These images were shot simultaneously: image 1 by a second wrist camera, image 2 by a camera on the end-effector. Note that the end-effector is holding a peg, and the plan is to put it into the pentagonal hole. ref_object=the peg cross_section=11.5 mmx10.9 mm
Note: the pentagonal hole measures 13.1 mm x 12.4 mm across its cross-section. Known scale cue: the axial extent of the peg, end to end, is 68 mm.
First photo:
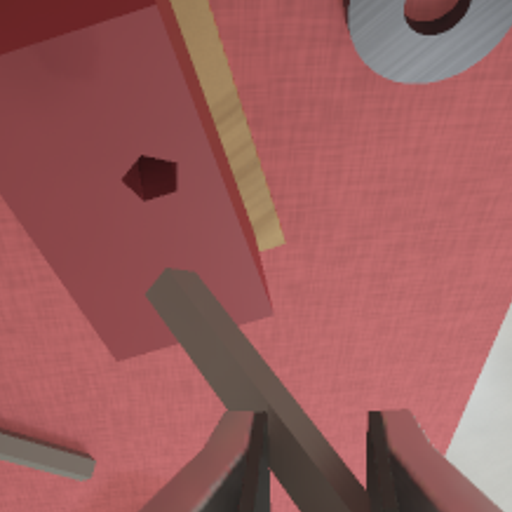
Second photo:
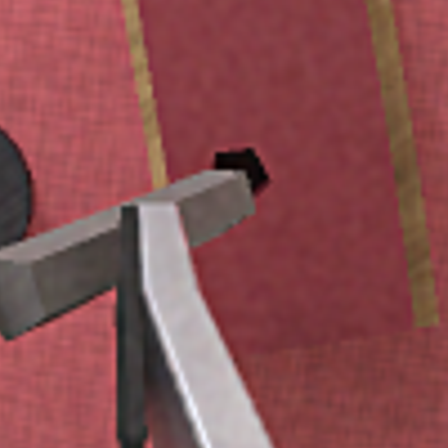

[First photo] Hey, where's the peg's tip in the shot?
[171, 289]
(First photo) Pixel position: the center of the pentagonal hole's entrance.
[152, 178]
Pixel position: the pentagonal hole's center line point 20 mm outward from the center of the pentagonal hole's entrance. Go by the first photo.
[163, 243]
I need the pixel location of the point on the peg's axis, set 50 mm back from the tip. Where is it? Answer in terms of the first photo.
[298, 459]
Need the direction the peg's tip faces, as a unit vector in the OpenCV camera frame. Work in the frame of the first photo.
[-0.52, -0.69, 0.50]
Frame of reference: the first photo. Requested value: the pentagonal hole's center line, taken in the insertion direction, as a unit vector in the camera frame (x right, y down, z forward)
[-0.21, -0.85, 0.49]
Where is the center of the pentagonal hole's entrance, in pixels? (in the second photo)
[238, 177]
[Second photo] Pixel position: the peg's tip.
[226, 198]
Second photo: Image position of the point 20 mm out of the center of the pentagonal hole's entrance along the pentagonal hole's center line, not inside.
[232, 188]
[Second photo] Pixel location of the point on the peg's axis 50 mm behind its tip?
[80, 264]
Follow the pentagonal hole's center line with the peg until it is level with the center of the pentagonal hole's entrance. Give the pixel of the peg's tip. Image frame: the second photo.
[237, 178]
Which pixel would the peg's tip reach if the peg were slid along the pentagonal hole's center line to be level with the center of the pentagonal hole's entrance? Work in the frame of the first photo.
[152, 177]
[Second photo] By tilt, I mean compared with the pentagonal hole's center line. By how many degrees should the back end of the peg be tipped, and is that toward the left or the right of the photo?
19.9°, toward the right.
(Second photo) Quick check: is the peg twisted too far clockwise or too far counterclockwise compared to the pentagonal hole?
clockwise
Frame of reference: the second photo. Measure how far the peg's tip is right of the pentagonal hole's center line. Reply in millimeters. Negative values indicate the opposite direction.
-0.2
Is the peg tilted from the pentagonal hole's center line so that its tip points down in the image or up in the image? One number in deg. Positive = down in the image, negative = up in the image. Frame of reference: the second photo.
-4.4
